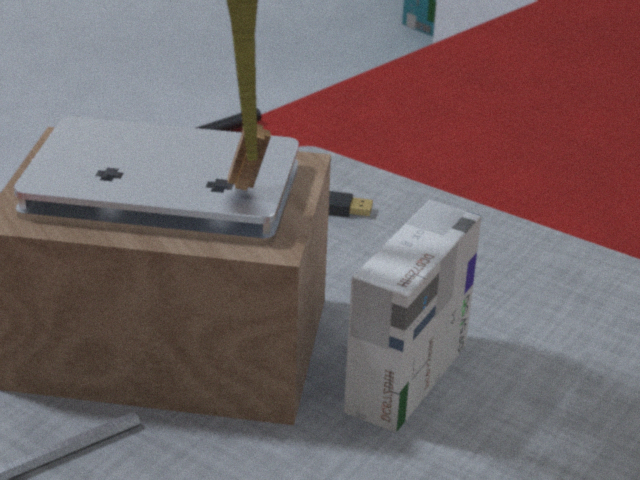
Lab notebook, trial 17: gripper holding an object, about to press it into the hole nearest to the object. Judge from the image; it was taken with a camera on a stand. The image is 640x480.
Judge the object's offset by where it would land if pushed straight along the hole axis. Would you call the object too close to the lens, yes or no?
Yes
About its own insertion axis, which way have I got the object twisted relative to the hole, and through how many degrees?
Counterclockwise, through 15.2 degrees.
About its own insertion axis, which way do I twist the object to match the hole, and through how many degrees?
Clockwise, through 15.2 degrees.
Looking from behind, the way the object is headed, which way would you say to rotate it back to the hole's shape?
Clockwise.
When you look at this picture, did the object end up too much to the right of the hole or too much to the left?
right
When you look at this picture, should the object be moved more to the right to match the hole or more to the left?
left
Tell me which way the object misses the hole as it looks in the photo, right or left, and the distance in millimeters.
Right, 9.0 millimeters
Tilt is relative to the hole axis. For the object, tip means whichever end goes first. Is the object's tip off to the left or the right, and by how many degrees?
The left, 15.9°
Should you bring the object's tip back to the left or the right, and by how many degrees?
The right, 15.9°
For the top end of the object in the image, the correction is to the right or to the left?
left
